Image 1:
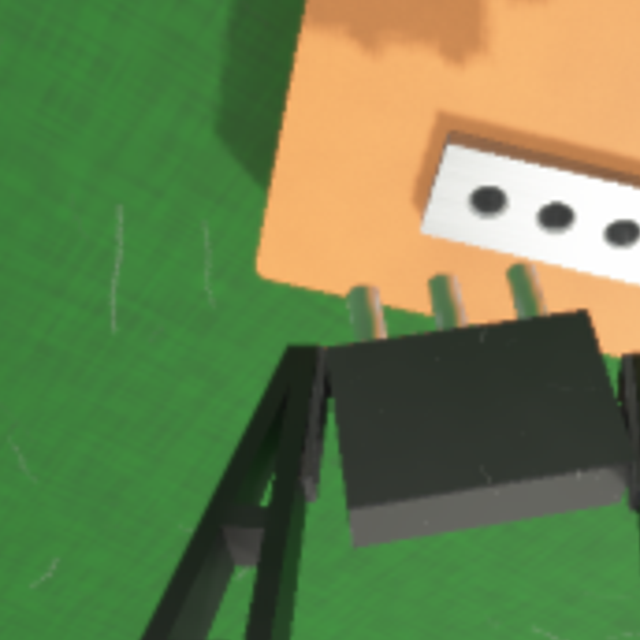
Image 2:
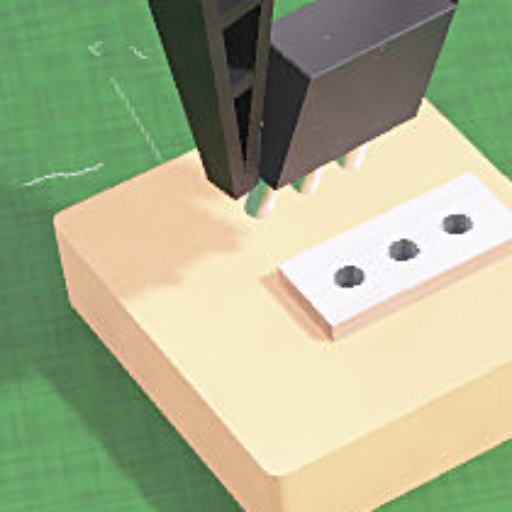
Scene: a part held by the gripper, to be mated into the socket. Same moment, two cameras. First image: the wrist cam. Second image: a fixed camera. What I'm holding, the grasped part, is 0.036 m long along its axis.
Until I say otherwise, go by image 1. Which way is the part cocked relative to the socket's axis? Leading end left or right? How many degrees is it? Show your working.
Leading end at (442, 281)
30 mm back along its center line: (482, 463)
If it were straight, that would be at (431, 436)
The difference has a component of 49.0 px right
At about 7.64 px/mm, that's 49.0 / 7.64 = 6.4 mm
Its rear end leans asin(6.4 / 30) = 12° that way, so its leading end points left
Answer: left, 12°
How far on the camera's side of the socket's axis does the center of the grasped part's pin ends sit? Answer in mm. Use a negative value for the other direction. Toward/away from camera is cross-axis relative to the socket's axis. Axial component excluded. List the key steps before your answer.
Image 1: leading end at (442, 281), socket at (556, 218)
Image 2: leading end at (302, 185), socket at (402, 247)
Let g be the gap along the axis, d the offset away from image 1's camera, and s the offset to the right in image 1
s ≈ -18.1 mm
In image 1 it looks 8.4 mm out along the axis: 0.62 g + 0.79 d + 0.06 s = 8.4
In image 2 it looks 11.4 mm out along the axis: 0.74 g - 0.45 d + 0.5 s = 11.4
Solving: g = 23.7 mm, d = -6.6 mm
Answer: 6.6
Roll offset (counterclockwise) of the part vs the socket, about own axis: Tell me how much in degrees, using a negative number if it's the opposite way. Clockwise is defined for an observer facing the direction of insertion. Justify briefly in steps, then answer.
Across its leading end, its midline runs from (348, 295) to (534, 268)
Matched to the socket, that would run from (350, 280) to (529, 282)
So it's rolled about 15° counterclockwise
Answer: 15
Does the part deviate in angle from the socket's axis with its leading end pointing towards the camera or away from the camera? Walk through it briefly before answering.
If it were straight, the part would be seen about 41° from end-on
It's seen about 56° from end-on
Its rear end leans 56 - 41 = 15° away from the camera, so its leading end points towards the camera
Answer: towards
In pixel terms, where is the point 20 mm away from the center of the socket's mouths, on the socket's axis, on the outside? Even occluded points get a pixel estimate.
(560, 297)
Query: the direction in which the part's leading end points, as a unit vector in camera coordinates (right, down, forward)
[-0.18, -0.79, 0.58]
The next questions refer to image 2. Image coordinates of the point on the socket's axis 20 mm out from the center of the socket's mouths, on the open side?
(397, 161)
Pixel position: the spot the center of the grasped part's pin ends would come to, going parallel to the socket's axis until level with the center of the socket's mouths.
(312, 286)
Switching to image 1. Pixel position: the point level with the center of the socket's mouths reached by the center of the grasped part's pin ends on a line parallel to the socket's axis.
(448, 188)
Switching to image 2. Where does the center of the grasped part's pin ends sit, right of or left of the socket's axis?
left
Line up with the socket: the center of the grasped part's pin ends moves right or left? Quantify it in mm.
right, 17.1 mm
